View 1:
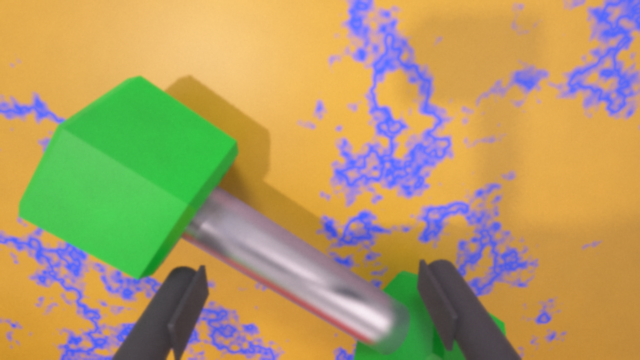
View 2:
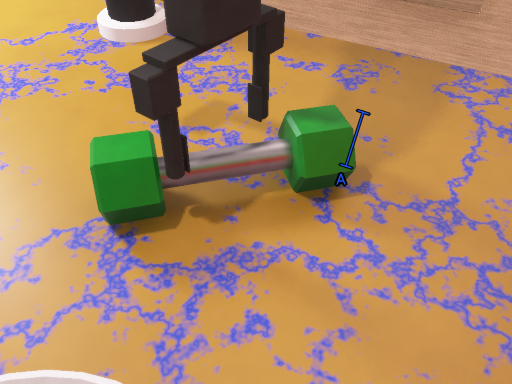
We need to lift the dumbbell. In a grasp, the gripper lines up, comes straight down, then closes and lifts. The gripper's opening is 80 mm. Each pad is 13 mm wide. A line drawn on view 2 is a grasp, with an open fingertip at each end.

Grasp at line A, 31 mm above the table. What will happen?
A finger hits the dumbbell on the way in.
